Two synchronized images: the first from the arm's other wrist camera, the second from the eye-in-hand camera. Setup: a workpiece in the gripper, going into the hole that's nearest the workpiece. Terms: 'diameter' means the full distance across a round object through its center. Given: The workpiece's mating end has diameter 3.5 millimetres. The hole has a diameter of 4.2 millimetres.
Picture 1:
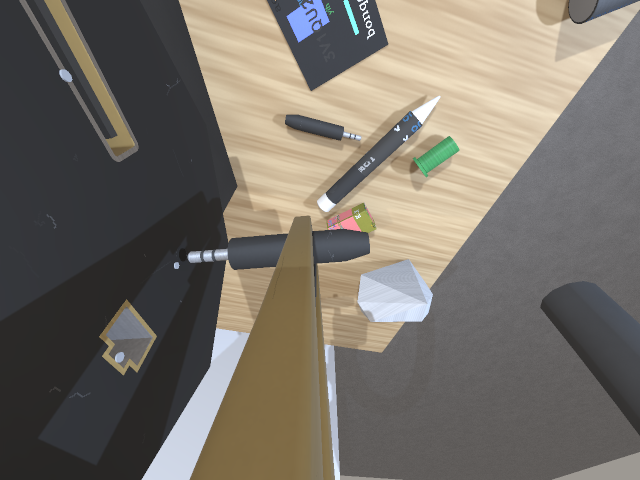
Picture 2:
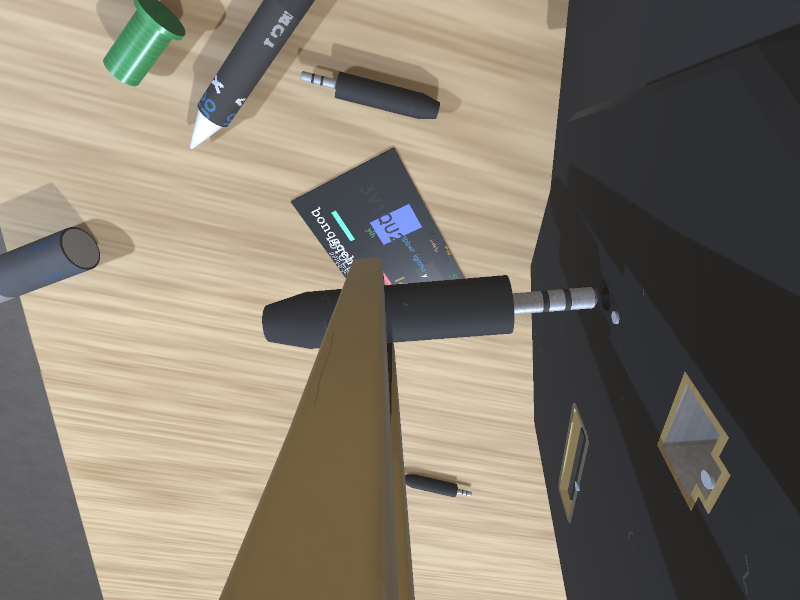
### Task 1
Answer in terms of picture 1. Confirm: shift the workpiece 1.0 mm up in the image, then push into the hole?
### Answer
Yes. It's already straight, so go ahead.
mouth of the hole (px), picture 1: x=182, y=254
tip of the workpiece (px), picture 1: x=189, y=257
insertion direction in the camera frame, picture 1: [-0.99, 0.08, 0.06]
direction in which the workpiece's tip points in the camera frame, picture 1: [-0.99, 0.08, 0.06]
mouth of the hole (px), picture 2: x=605, y=298
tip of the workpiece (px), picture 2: x=594, y=297
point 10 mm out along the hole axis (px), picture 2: x=544, y=303
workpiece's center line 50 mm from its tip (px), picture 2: x=295, y=321
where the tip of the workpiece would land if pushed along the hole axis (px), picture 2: x=607, y=296
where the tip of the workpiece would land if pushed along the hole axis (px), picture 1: x=183, y=257
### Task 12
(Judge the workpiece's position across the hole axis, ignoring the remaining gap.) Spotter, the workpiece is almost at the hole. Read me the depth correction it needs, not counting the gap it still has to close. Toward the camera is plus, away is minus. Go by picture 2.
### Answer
-0.9 mm
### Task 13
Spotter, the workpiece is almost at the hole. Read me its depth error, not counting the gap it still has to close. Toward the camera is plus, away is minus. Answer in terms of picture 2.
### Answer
+0.9 mm
